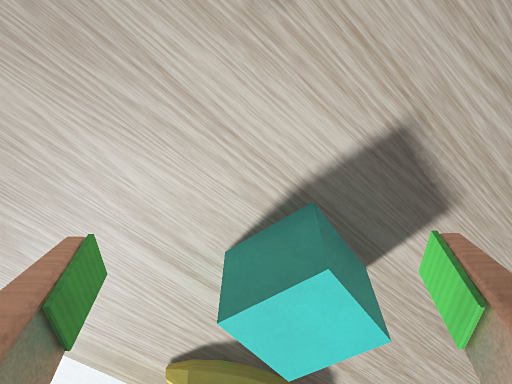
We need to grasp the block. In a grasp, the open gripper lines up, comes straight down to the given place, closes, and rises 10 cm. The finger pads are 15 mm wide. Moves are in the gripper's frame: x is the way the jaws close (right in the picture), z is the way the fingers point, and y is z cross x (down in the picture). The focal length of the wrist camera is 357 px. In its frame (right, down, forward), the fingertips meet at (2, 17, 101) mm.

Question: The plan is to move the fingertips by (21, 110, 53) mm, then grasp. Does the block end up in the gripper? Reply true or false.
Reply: false

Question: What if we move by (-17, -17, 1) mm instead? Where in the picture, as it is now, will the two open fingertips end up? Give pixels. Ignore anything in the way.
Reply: (20, 204) and (371, 200)

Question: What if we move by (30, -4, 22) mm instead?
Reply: (214, 198) and (494, 195)
